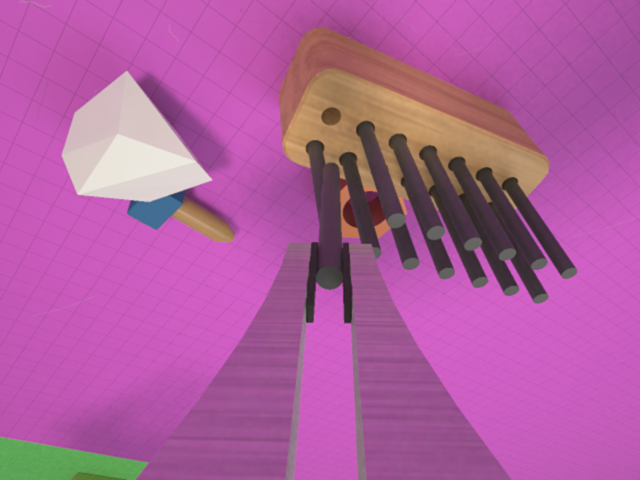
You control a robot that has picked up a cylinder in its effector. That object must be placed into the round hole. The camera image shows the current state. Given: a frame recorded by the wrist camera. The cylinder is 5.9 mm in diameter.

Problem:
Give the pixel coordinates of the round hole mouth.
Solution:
(331, 116)
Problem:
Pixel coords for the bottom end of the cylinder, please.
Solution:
(331, 170)
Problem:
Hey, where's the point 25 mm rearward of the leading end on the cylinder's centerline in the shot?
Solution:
(331, 195)
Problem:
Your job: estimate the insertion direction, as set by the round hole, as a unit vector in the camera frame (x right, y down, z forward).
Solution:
[-0.11, -0.68, 0.73]
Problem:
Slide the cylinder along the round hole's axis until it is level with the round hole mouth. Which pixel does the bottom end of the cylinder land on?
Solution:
(324, 137)
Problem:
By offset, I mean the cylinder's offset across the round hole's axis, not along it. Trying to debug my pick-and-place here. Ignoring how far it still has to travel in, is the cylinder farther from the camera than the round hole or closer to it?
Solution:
Farther
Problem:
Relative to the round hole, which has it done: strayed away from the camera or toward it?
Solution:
away
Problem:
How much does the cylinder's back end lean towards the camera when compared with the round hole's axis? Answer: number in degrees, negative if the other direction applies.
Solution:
18
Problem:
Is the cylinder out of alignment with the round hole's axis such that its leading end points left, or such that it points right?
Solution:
right
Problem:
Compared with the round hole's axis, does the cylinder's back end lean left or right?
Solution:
left
